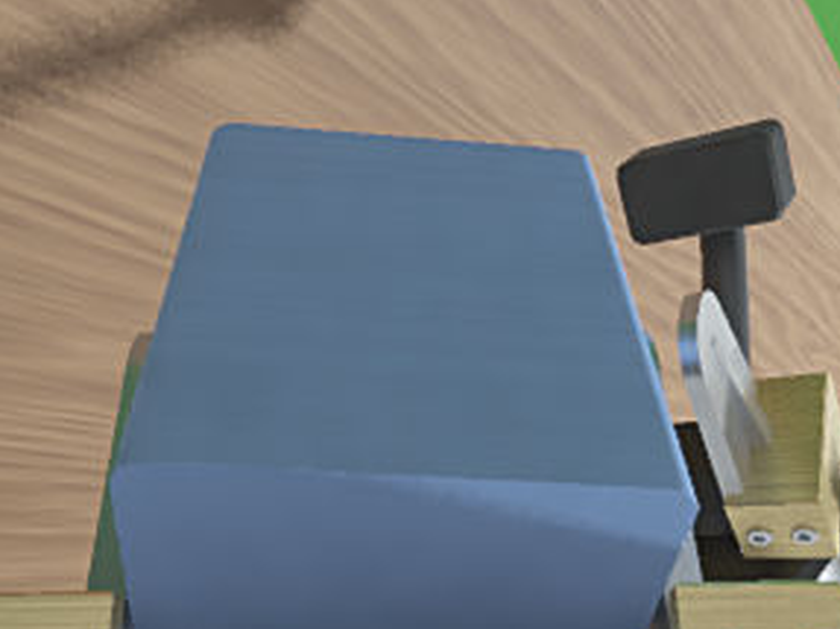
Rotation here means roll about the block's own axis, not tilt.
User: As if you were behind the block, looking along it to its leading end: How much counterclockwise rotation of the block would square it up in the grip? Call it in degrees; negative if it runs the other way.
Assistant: +5
